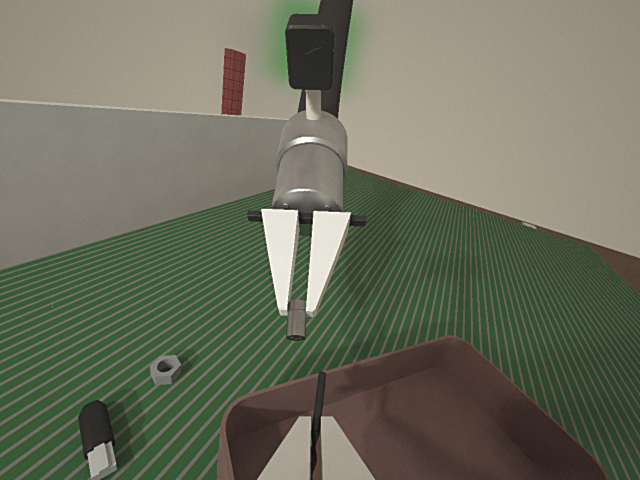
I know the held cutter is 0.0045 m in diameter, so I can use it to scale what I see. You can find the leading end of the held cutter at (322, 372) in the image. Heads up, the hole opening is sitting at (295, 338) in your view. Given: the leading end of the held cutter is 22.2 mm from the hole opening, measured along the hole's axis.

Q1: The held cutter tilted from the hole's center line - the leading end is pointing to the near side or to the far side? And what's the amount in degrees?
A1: far side, 6 deg
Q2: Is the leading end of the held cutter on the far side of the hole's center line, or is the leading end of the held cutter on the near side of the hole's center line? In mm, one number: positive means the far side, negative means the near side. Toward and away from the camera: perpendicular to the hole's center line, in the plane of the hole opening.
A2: -10.4
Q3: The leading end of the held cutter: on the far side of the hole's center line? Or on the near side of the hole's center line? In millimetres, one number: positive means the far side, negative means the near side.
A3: -10.4
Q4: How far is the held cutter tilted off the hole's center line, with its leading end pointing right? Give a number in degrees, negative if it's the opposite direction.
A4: 8
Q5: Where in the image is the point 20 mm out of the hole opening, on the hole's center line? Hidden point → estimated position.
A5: (294, 371)
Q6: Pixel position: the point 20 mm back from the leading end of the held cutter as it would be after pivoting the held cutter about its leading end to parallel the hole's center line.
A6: (322, 413)
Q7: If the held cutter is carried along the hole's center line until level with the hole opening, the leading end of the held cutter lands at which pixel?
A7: (322, 333)
